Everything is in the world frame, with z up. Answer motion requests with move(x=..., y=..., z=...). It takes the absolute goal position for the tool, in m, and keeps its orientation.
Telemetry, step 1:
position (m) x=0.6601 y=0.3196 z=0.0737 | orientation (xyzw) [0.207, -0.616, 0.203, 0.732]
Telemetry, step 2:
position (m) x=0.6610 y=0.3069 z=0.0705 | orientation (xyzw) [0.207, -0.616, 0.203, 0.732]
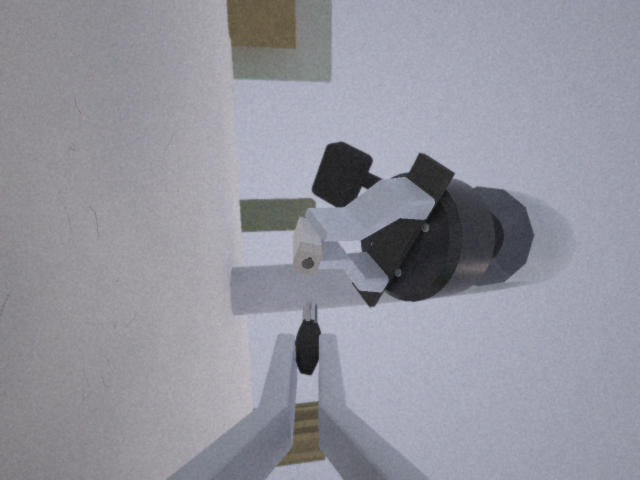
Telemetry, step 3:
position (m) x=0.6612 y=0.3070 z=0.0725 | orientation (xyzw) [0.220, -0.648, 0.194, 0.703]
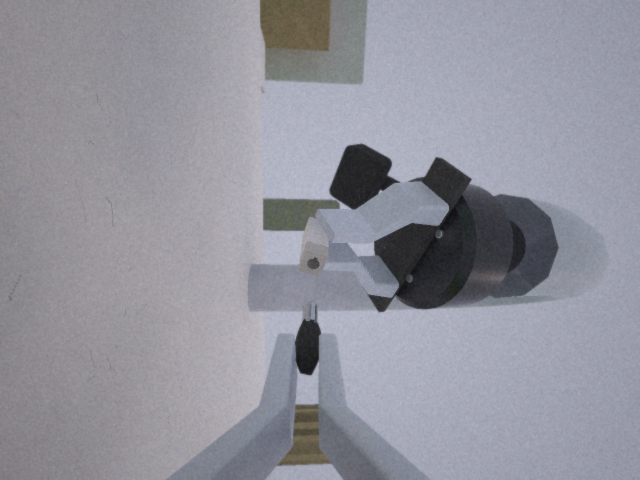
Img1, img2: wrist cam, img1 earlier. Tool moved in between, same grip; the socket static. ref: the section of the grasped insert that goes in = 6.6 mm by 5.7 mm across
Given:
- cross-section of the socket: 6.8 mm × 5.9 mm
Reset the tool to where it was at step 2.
move(x=0.6610, y=0.3069, z=0.0705)
